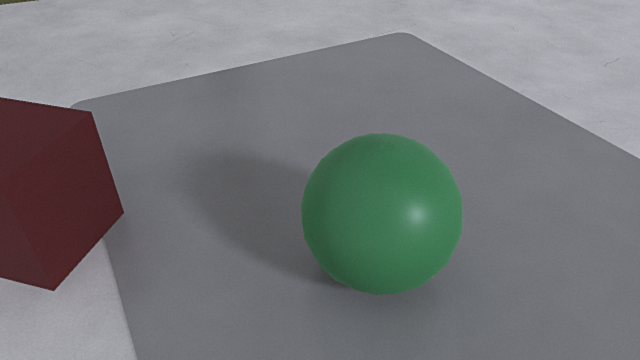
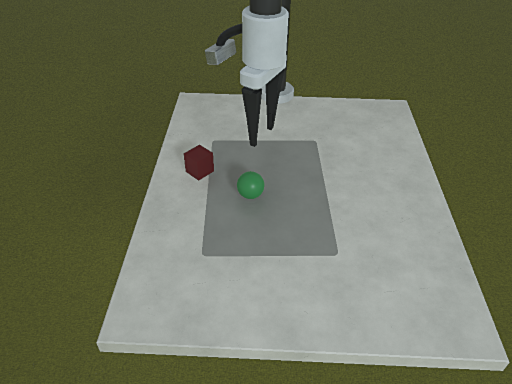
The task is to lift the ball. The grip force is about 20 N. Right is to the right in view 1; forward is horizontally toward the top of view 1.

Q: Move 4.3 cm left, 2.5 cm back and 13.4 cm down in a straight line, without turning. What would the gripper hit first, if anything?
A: The ball
